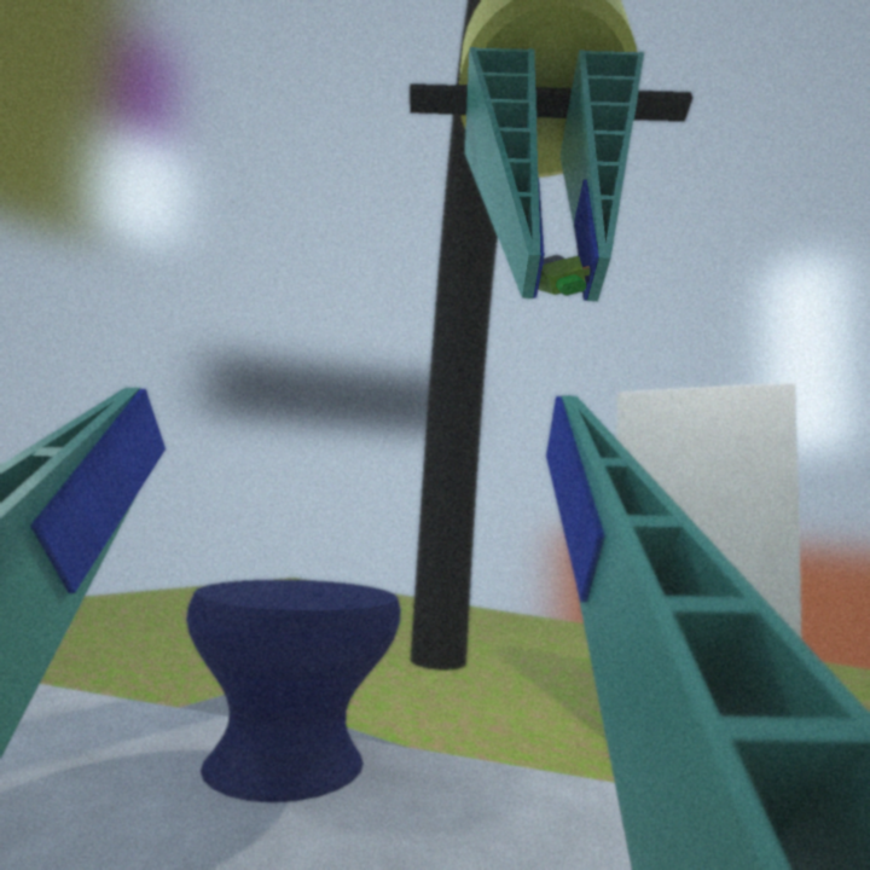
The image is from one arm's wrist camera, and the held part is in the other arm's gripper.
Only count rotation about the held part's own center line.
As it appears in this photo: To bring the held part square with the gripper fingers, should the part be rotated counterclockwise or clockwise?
clockwise
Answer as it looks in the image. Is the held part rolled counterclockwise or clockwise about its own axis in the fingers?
counterclockwise
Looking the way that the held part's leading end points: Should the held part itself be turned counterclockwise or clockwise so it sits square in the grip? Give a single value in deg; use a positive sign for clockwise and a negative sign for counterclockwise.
-18
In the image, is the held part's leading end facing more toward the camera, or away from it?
toward
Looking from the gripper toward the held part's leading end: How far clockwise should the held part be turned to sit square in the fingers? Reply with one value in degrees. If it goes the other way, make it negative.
-18
